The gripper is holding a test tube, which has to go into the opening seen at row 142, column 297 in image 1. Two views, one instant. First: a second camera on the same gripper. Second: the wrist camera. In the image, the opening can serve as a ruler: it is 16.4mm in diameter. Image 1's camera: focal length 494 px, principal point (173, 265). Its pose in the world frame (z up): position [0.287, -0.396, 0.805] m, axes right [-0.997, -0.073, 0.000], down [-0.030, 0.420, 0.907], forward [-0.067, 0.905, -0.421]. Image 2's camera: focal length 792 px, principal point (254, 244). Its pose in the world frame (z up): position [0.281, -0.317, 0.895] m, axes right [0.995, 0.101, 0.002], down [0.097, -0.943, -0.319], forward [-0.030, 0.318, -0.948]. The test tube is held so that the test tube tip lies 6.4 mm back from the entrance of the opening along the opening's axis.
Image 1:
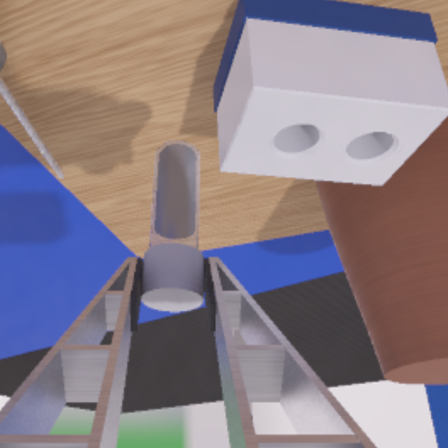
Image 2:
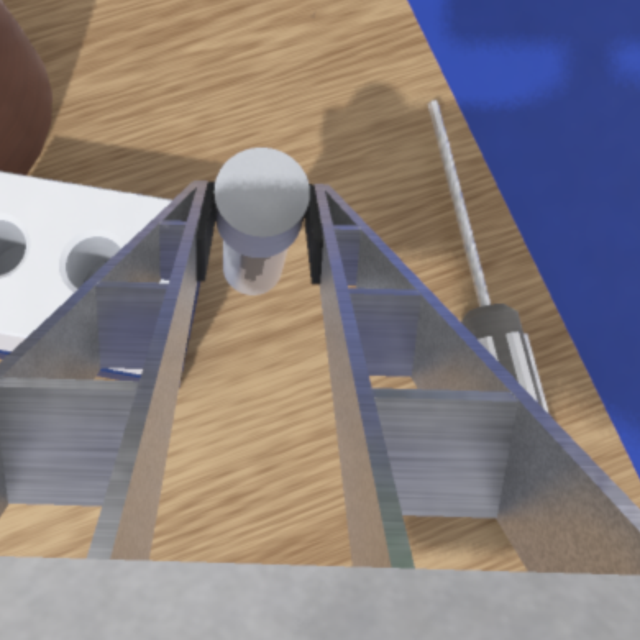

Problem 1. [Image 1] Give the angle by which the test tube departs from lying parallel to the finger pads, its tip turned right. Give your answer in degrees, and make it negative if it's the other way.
2
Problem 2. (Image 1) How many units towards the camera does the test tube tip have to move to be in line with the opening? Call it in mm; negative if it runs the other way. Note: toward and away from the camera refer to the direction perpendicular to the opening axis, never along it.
-9
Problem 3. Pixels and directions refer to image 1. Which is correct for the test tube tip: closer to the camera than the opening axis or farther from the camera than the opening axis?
closer
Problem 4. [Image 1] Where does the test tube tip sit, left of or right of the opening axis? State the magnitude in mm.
42 mm left
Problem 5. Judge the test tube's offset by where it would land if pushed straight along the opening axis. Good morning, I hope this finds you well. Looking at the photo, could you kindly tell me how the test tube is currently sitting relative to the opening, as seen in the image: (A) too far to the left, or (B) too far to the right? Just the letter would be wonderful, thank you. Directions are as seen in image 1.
A
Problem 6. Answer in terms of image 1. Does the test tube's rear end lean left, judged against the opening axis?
yes
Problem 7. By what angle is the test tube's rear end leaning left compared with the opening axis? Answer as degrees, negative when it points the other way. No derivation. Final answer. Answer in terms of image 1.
2
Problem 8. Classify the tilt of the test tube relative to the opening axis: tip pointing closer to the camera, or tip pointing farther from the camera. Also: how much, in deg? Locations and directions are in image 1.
2 deg farther
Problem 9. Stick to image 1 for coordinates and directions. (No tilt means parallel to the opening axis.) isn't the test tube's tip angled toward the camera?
no
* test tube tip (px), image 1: (177, 153)
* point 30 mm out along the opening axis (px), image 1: (306, 214)
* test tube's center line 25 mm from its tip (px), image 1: (175, 213)
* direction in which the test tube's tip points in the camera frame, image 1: [0.03, -0.90, 0.44]
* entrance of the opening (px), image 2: (94, 263)
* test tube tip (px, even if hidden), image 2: (252, 267)
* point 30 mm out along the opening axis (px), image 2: (70, 225)
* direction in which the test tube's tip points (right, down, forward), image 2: [-0.04, 0.29, 0.96]
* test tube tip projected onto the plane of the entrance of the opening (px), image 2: (252, 274)
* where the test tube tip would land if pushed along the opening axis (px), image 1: (177, 138)
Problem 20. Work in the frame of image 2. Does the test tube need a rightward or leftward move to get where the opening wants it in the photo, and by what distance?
Leftward, 39 mm
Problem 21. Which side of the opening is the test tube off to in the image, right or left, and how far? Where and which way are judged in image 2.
Right, 39 mm
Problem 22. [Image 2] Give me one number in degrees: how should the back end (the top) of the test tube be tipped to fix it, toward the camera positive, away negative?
-2°
